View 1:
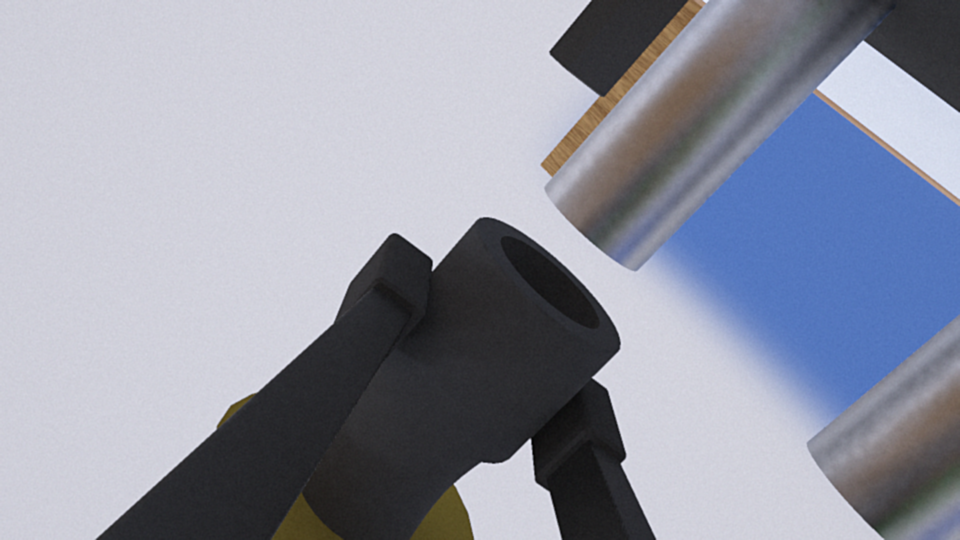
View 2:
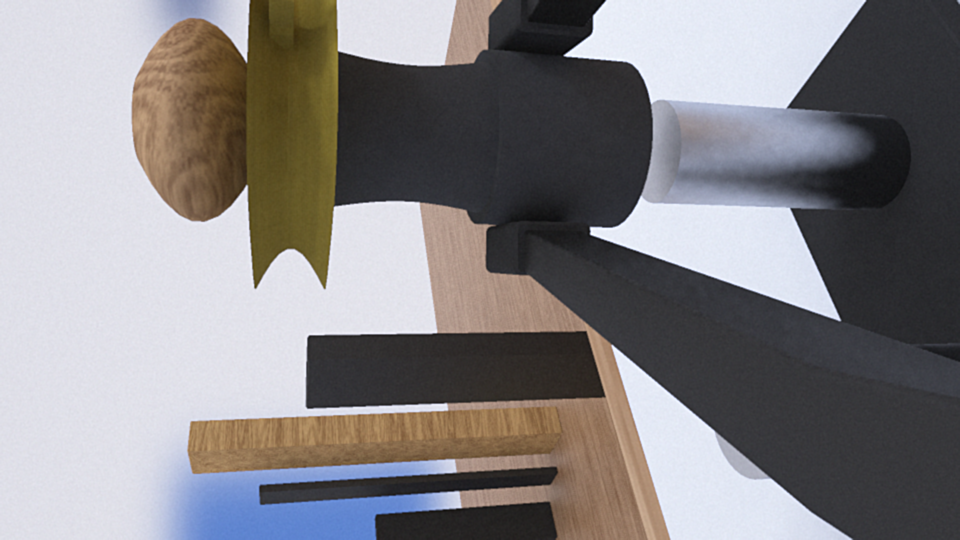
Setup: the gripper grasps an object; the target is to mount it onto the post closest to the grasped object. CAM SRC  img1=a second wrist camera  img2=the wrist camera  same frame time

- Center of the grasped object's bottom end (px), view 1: (550, 281)
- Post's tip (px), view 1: (591, 227)
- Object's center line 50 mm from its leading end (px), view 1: (350, 494)
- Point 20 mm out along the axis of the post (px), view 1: (503, 321)
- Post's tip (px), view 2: (655, 151)
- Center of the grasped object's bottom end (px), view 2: (614, 146)
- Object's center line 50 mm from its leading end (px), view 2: (315, 129)
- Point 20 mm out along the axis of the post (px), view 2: (549, 146)
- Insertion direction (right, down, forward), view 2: [0.97, 0.01, 0.25]
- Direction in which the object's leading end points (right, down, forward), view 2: [0.97, 0.01, 0.25]
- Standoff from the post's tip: 9.3 mm
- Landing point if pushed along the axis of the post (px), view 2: (664, 148)
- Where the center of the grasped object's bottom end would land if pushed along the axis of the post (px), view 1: (594, 234)

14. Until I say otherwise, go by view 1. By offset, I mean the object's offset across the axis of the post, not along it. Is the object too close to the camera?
Yes.

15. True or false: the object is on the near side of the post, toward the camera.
True

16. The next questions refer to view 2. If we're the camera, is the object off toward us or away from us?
toward us
